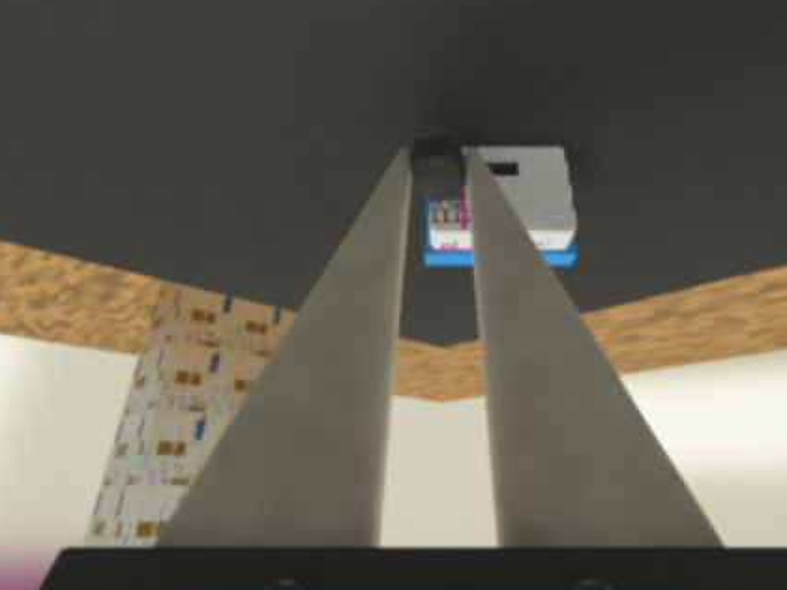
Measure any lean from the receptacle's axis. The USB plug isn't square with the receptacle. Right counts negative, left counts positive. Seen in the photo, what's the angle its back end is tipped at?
8°

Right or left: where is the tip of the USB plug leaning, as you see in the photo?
right

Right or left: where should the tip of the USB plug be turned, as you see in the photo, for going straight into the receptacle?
left

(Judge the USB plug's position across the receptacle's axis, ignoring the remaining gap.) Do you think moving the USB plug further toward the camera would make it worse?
Yes

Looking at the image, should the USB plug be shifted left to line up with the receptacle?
No

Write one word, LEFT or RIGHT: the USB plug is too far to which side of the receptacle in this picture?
LEFT

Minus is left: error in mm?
-17.4 mm
